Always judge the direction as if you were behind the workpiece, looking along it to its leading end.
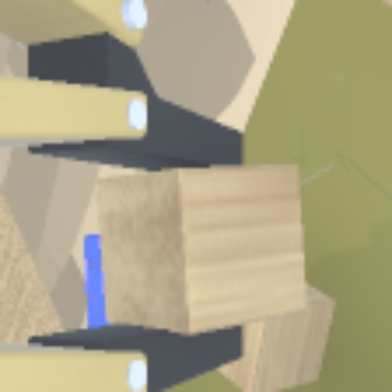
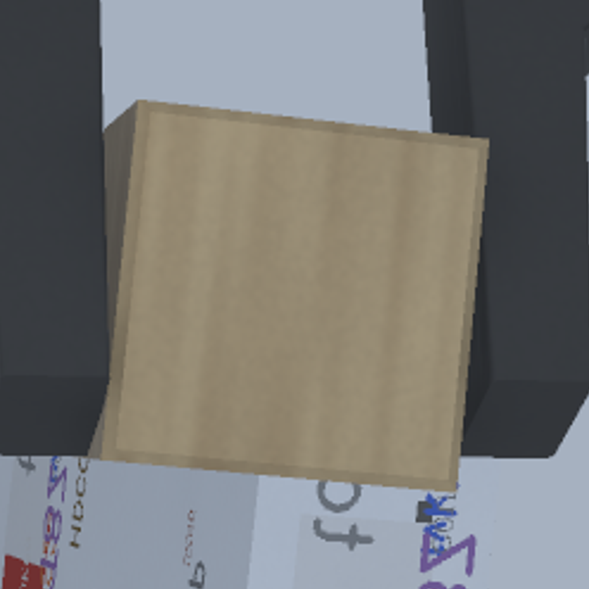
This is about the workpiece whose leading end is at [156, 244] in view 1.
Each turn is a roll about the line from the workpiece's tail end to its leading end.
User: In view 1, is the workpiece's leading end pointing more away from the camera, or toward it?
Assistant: away
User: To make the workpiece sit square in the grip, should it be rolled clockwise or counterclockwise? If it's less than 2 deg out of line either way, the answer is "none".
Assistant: clockwise
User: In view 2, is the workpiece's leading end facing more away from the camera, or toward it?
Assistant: toward
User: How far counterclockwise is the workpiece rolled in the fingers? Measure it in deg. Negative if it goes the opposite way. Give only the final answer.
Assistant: 5
